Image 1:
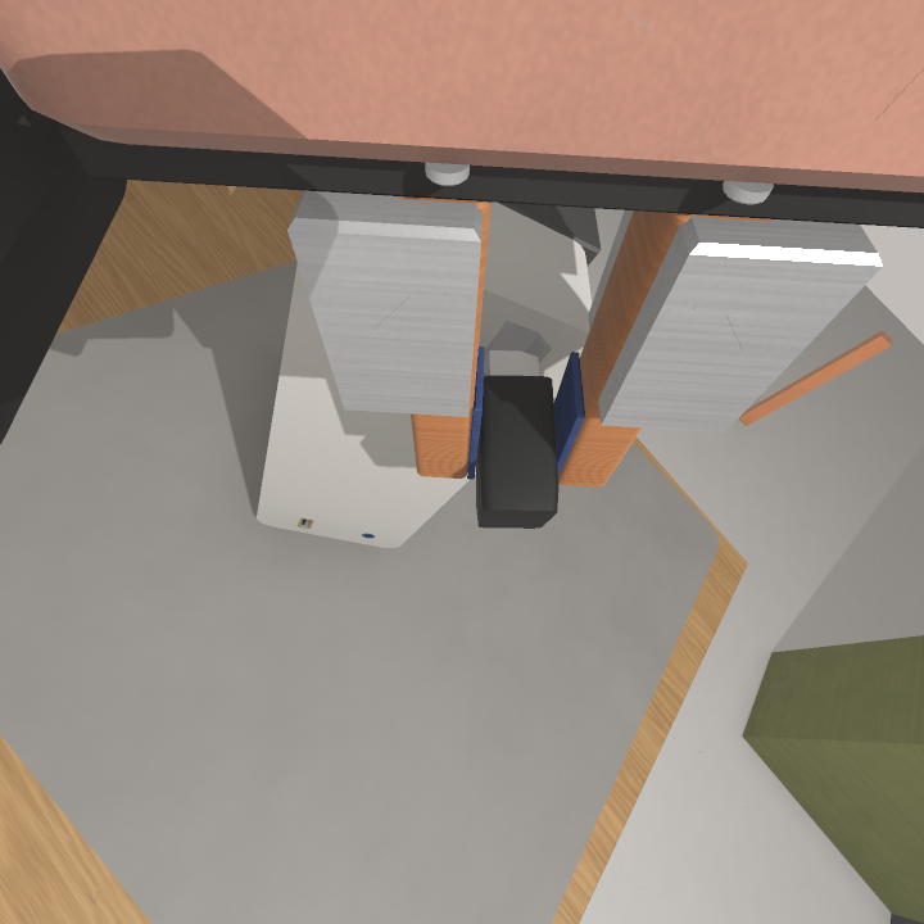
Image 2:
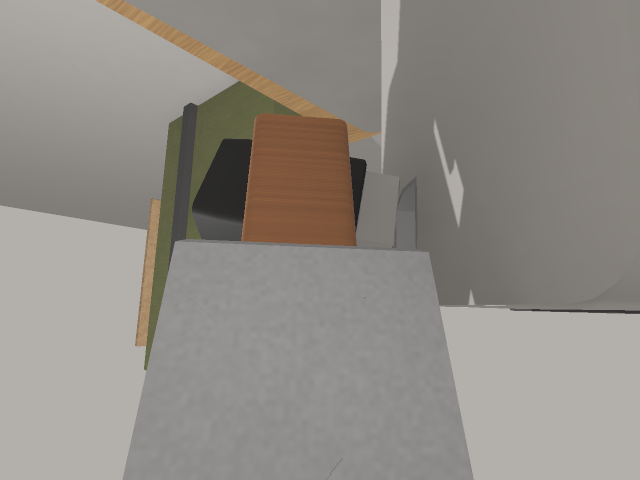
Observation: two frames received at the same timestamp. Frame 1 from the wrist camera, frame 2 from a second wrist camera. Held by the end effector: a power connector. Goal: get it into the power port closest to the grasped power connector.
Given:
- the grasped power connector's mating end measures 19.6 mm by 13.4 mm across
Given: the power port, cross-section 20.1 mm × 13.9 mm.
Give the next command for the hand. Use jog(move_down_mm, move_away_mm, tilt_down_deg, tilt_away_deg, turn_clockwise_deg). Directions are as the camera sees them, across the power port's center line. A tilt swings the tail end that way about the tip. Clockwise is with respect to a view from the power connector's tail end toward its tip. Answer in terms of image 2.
jog(1.3, -0.3, 8, -9, 23)
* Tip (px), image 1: (510, 368)
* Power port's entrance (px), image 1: (512, 356)
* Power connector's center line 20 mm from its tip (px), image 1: (512, 434)
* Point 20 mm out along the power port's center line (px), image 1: (512, 414)
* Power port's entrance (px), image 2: (405, 232)
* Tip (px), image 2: (391, 226)
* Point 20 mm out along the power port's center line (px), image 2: (322, 228)
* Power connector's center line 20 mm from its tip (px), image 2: (309, 210)
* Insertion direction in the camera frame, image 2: [0.99, 0.04, 0.10]
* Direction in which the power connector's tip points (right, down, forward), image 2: [0.98, 0.19, -0.05]
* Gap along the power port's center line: 3.4 mm
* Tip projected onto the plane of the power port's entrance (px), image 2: (405, 226)
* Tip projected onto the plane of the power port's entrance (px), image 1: (510, 359)
